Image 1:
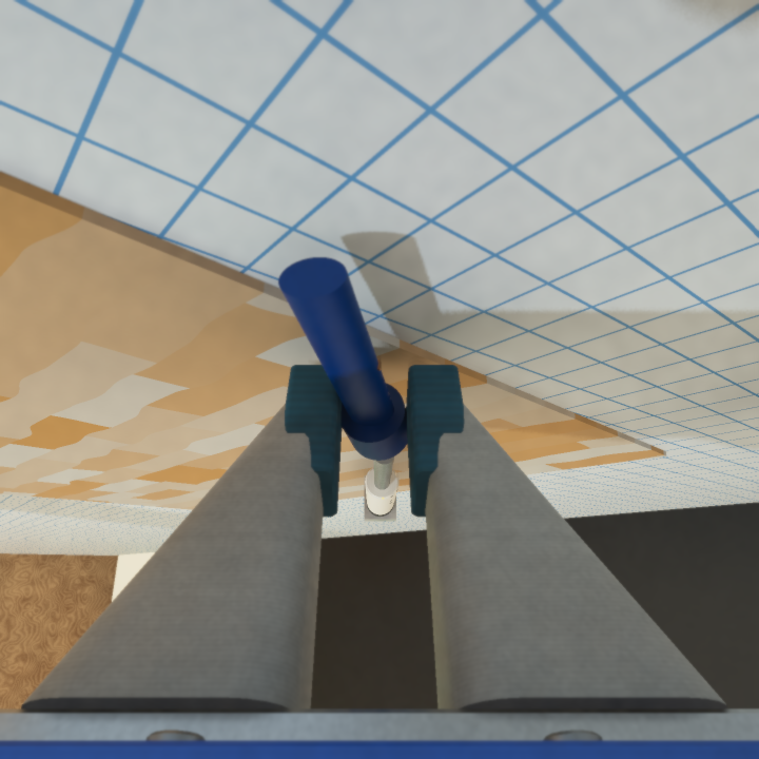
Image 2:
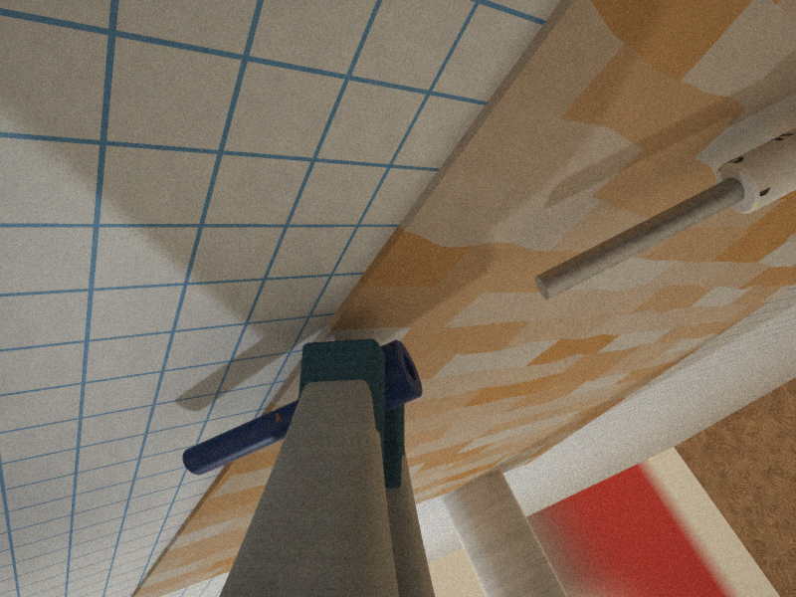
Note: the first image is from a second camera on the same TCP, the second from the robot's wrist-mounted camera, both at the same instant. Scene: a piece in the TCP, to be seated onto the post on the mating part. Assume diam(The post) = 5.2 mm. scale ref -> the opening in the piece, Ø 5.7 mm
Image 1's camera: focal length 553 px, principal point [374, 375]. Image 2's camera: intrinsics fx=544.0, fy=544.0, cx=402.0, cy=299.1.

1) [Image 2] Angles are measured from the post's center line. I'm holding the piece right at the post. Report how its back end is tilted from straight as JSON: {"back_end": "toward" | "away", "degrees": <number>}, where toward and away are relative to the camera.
{"back_end": "away", "degrees": 12}
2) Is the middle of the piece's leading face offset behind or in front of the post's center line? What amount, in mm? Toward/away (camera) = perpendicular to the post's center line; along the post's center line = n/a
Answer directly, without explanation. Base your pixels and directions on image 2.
Behind, 0.6 mm
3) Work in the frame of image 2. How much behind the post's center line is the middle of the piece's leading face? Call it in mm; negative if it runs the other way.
+0.6
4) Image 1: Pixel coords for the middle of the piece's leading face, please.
[380, 431]
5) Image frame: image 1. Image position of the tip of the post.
[384, 454]
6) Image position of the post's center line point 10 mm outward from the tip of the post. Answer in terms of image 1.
[385, 445]
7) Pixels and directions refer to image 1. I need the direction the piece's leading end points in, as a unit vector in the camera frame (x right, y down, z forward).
[0.17, 0.45, 0.88]
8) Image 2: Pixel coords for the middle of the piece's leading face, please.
[409, 367]
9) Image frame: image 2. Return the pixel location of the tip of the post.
[541, 288]
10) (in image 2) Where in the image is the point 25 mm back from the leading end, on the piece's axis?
[300, 415]
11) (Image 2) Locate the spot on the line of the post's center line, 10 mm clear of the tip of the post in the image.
[497, 310]
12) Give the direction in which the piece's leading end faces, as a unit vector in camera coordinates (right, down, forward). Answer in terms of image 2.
[0.89, -0.41, -0.17]
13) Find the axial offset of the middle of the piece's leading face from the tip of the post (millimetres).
30.6 mm
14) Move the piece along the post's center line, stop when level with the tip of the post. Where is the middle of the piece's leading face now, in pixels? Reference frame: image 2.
[546, 297]
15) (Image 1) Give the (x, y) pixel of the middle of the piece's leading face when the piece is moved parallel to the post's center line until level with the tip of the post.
[379, 460]
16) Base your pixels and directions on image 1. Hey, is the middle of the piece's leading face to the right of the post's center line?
No
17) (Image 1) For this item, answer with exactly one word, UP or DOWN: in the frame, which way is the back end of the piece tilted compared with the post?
UP
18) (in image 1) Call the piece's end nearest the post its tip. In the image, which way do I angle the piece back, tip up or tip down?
Tip up
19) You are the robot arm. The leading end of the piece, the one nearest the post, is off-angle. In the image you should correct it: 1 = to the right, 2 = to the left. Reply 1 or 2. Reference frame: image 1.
2
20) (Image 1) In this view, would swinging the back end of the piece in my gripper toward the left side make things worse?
Yes
